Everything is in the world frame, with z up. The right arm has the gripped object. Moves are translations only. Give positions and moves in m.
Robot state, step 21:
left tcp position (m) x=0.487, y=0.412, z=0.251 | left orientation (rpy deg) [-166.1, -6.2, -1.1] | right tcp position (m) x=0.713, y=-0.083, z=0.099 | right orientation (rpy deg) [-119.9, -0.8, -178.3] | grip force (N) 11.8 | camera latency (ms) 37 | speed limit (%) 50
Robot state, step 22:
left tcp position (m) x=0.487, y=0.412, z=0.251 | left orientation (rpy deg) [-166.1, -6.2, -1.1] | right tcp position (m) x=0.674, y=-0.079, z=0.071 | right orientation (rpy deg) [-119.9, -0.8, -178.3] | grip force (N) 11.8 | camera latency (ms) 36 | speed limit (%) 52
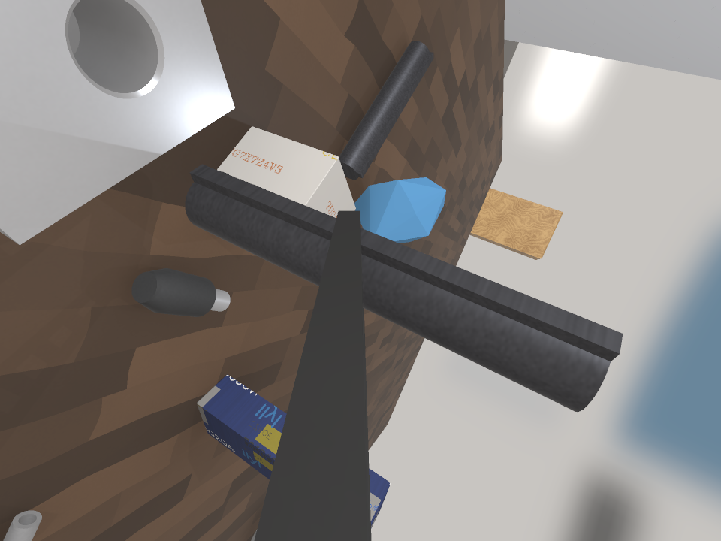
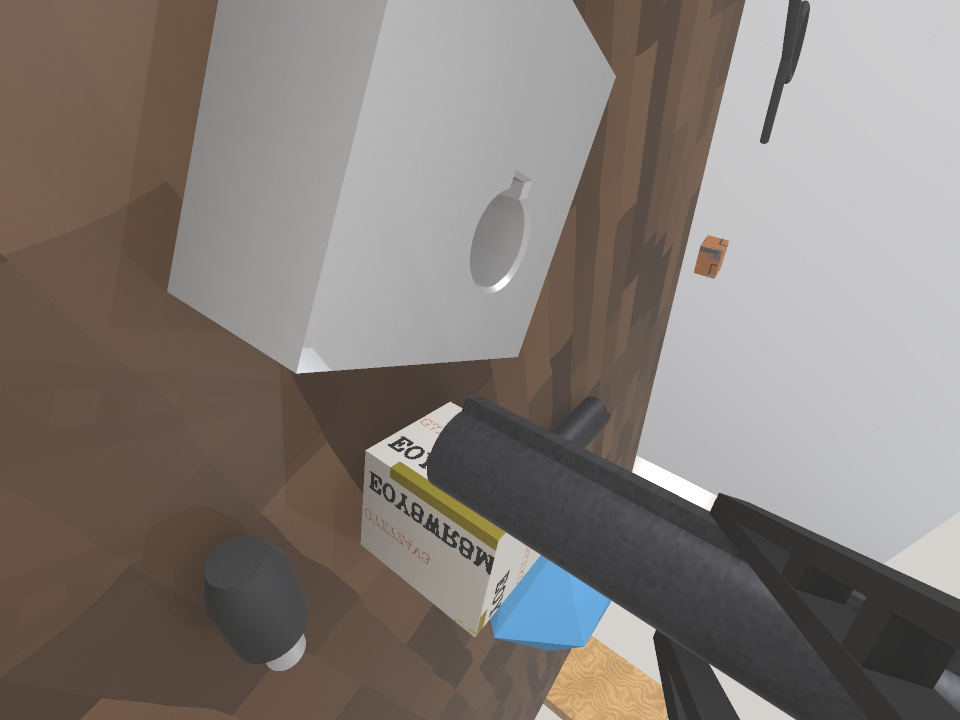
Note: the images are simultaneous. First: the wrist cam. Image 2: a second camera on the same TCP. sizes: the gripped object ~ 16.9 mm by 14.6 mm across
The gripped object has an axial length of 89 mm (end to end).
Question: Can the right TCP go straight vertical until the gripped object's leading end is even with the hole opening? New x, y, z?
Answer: x=0.674, y=-0.079, z=0.068
